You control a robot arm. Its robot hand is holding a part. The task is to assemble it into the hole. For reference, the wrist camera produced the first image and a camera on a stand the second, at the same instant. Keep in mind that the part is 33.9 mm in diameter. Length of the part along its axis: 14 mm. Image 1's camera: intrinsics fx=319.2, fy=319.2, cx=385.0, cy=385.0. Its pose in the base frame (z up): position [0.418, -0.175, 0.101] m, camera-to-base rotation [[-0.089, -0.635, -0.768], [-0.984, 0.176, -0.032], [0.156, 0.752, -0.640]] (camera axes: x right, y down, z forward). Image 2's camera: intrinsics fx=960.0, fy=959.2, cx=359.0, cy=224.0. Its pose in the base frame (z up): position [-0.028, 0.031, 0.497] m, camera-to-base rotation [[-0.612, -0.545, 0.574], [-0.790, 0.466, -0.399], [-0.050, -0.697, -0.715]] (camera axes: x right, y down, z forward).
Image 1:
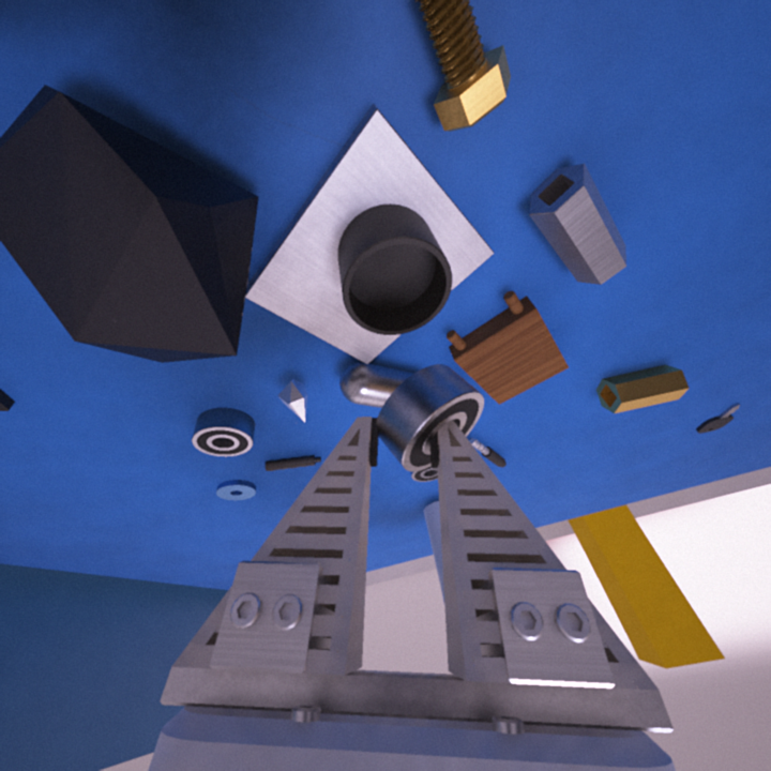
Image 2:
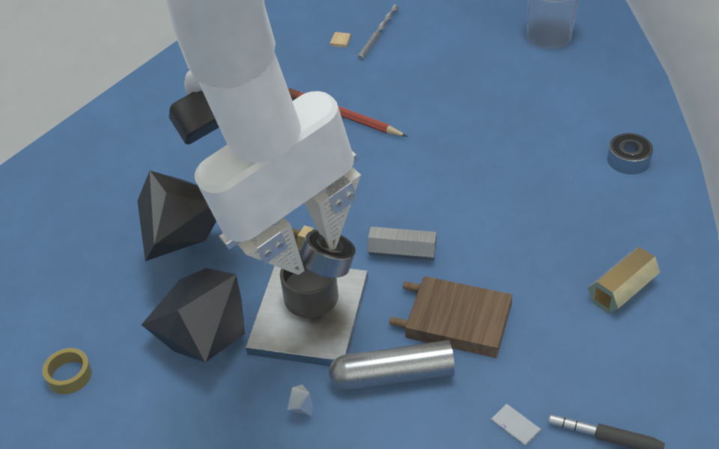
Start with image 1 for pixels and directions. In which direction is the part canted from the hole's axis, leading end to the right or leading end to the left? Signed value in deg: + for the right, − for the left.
-26
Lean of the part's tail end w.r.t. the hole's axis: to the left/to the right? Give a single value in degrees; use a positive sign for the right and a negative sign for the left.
26
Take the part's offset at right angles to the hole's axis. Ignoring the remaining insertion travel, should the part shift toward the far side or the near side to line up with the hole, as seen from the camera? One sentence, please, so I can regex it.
It should shift toward the near side.
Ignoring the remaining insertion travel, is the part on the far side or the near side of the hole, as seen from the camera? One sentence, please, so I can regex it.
It is on the far side.
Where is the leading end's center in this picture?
(416, 405)
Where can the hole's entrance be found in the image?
(398, 292)
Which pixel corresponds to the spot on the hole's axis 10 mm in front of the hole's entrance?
(403, 310)
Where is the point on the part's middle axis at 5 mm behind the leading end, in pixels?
(426, 414)
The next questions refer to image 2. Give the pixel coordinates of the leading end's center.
(324, 262)
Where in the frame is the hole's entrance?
(307, 272)
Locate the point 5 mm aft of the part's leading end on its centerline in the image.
(326, 256)
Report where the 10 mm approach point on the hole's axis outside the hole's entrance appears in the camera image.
(306, 262)
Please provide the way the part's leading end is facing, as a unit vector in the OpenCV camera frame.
[-0.30, 0.83, 0.47]
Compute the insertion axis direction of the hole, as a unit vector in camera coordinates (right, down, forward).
[0.05, 0.70, 0.72]
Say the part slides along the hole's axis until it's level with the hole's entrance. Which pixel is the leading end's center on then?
(327, 293)
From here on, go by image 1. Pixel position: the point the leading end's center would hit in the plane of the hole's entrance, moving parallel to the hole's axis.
(400, 344)
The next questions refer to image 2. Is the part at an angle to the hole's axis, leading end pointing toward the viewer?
Yes
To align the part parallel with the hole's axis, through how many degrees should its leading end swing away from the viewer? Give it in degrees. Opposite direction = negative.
14
